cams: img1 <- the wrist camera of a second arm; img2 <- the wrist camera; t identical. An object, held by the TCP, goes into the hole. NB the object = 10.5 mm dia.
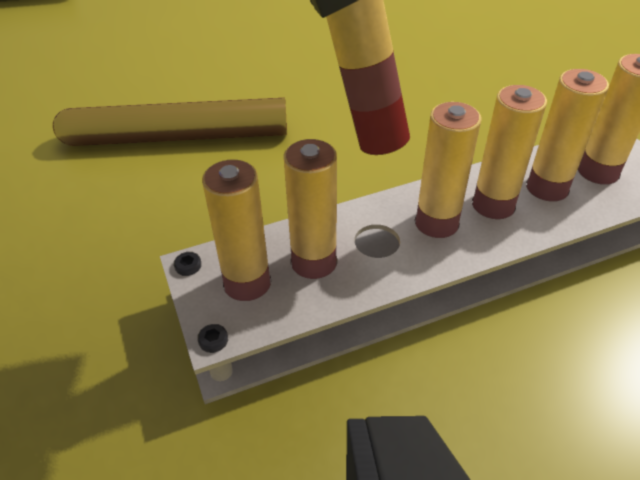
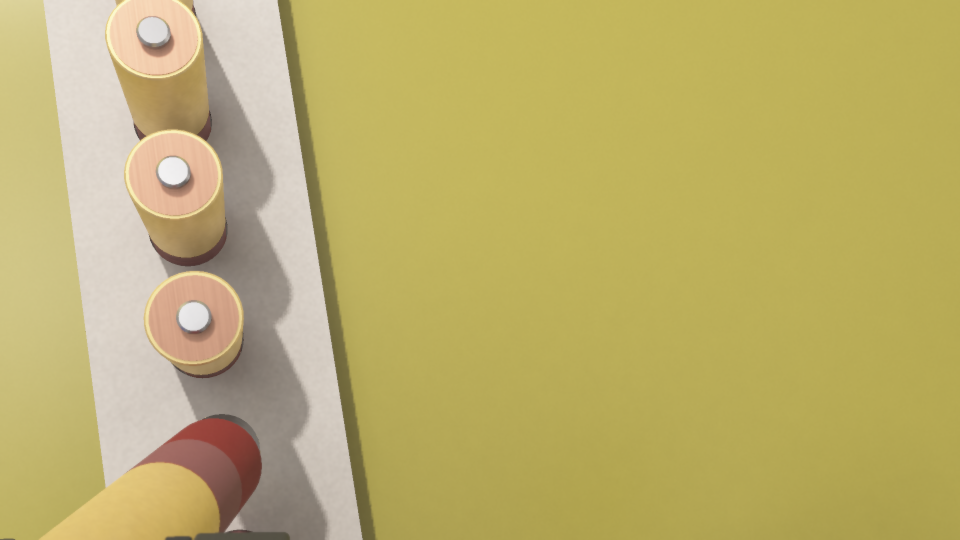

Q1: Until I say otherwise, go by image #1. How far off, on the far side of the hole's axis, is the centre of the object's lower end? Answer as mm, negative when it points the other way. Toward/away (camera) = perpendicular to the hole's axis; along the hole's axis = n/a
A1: +0.2

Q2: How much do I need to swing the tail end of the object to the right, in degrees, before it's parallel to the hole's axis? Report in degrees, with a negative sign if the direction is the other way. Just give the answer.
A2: +15

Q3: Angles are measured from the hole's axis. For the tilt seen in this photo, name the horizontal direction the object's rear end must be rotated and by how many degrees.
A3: Right, 15°

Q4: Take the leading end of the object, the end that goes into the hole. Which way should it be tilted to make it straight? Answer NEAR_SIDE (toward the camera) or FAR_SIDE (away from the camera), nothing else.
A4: FAR_SIDE

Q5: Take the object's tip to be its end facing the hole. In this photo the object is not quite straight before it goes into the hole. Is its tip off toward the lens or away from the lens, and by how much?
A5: Toward the lens, 9°
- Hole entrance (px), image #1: (377, 240)
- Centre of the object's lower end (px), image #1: (385, 142)
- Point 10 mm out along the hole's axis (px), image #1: (379, 210)
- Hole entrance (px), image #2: (220, 453)
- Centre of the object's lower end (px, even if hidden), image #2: (214, 464)
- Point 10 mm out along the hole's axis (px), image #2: (219, 456)
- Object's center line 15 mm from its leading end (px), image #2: (172, 507)
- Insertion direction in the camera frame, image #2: [-0.26, 0.15, 0.95]
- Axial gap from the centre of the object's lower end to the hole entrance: 29.2 mm
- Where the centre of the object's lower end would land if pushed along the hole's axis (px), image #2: (219, 452)
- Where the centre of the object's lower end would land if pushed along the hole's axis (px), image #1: (377, 240)

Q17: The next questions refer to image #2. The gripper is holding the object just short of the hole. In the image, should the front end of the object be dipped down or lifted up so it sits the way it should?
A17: down

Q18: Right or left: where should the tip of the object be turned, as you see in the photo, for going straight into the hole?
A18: left
